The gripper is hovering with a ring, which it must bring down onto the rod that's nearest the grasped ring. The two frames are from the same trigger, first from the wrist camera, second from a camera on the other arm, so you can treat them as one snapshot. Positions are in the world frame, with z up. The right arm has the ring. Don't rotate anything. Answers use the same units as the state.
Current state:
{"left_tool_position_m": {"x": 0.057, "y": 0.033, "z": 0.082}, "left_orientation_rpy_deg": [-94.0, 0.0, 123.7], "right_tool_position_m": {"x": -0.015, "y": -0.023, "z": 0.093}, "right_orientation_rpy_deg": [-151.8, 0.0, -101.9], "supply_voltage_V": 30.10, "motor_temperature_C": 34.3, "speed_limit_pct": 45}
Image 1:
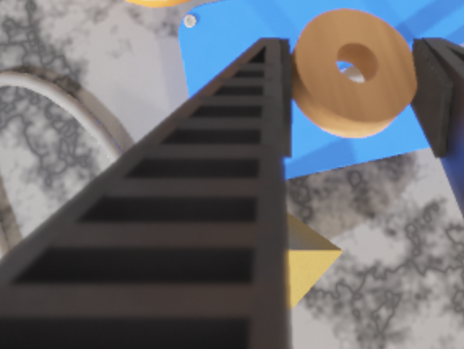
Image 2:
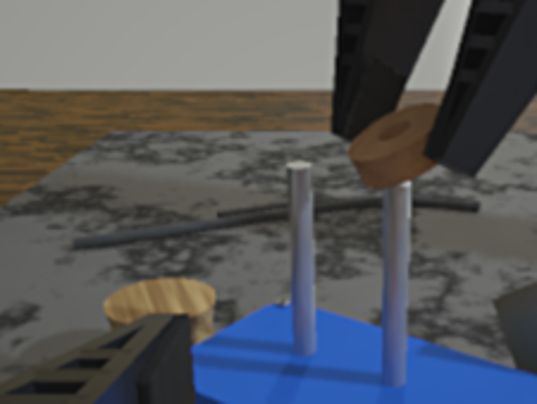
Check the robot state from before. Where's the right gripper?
{"x": -0.015, "y": -0.023, "z": 0.093}
